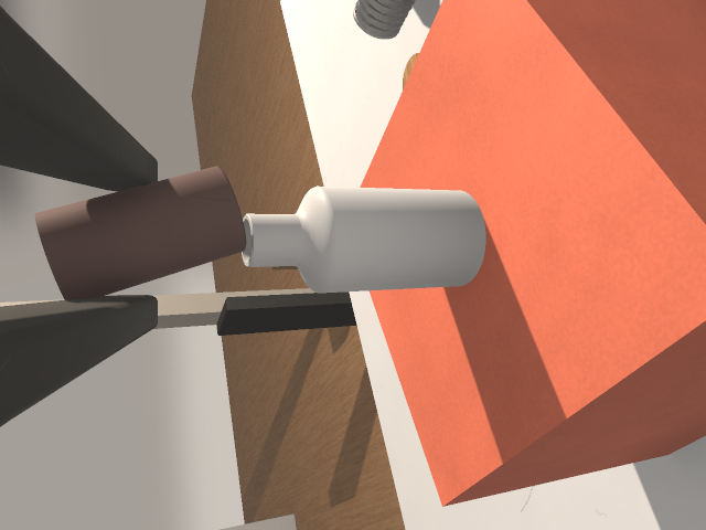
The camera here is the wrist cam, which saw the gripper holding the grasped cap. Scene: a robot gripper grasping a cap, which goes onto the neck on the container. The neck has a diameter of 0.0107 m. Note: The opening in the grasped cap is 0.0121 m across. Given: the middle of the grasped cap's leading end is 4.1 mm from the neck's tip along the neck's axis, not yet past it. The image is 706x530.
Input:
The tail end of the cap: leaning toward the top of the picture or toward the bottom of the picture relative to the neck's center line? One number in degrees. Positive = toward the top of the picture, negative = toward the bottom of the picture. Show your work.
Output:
Leading end at (230, 209)
30 mm back along its center line: (63, 257)
If it were straight, that would be at (53, 206)
The difference has a component of 50.8 px toward the bottom of the picture
At about 5.88 px/mm, that's 50.8 / 5.88 = 8.6 mm
Its tail end leans asin(8.6 / 30) = 17° that way, so its leading end points toward the top of the picture
So: -17
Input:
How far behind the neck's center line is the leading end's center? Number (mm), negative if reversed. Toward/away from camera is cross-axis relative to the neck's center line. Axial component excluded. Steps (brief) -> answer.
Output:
Leading end at (230, 209), neck at (246, 240)
Gap along the axis ≈ 4.1 mm
Pushed straight on, it lands at (251, 209)
Its miss has a component of 5.8 px toward the viewer
Scale that way ≈ 1.2 px/mm
Offset = 5.8 / 1.2 = 4.8 mm
So: -4.8
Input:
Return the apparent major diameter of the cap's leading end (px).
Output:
89
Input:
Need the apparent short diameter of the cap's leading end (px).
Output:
17
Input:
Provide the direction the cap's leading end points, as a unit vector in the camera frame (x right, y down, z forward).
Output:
[0.88, -0.31, 0.35]
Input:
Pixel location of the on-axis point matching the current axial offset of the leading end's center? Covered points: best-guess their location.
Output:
(226, 240)
